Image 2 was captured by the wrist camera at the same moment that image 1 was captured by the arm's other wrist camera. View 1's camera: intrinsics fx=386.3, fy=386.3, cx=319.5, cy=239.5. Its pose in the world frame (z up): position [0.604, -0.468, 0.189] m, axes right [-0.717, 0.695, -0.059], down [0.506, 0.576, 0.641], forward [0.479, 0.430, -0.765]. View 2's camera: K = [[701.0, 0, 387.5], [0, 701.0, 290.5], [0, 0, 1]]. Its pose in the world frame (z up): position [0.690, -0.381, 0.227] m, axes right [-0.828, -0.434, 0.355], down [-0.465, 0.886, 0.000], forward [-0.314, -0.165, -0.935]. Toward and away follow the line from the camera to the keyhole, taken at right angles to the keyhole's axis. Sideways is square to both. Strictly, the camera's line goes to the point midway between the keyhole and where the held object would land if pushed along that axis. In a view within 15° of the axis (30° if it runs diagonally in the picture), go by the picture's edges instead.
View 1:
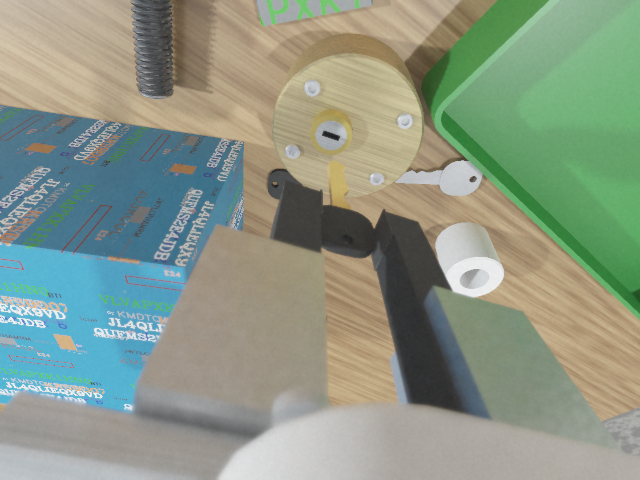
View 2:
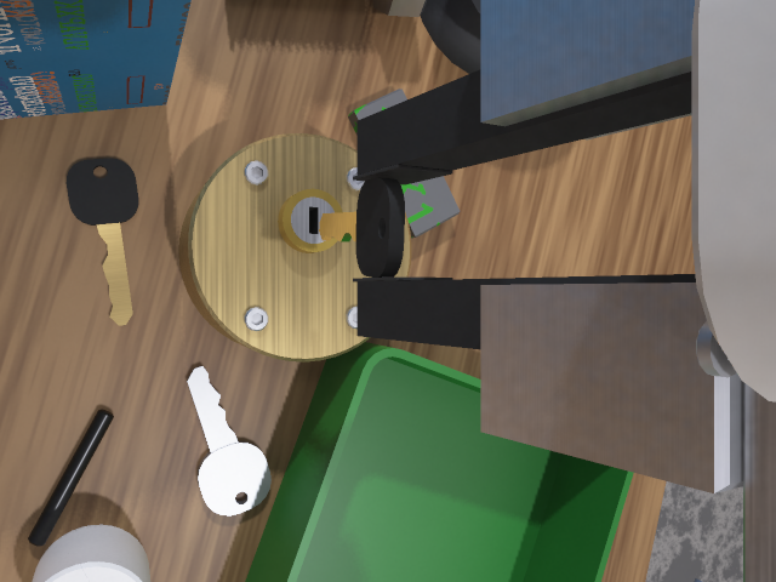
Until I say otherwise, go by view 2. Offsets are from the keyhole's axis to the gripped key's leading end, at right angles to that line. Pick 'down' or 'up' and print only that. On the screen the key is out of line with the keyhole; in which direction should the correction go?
up
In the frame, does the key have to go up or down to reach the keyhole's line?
It has to go up in the frame.
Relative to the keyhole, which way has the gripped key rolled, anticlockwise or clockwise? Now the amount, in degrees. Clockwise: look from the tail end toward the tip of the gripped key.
0°
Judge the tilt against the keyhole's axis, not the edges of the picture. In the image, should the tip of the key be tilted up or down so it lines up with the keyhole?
down
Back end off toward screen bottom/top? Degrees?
Toward screen bottom, 5°
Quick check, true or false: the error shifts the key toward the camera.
True
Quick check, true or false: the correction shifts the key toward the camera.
False
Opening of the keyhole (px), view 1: (331, 135)
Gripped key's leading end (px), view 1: (336, 163)
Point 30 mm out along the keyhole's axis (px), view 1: (327, 172)
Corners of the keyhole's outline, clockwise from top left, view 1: (323, 130), (340, 135), (338, 141), (321, 135)
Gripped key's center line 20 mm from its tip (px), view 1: (339, 193)
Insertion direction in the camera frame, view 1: [0.06, -0.64, 0.76]
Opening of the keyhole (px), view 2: (313, 220)
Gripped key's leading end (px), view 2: (323, 227)
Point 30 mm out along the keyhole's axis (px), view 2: (346, 208)
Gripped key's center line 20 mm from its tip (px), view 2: (347, 227)
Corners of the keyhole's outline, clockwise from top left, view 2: (309, 206), (318, 207), (318, 233), (309, 233)
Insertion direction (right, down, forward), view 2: [-0.35, 0.00, 0.94]
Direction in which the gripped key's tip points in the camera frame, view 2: [-0.36, -0.09, 0.93]
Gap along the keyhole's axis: 17.3 mm
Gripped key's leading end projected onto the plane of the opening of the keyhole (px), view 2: (306, 232)
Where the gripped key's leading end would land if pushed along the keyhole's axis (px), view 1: (337, 143)
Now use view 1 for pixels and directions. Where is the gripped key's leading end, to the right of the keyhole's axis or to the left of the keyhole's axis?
Right
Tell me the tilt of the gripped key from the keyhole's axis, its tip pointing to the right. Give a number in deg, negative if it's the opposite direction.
-5
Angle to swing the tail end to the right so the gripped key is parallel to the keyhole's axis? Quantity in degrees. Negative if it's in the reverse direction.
-5
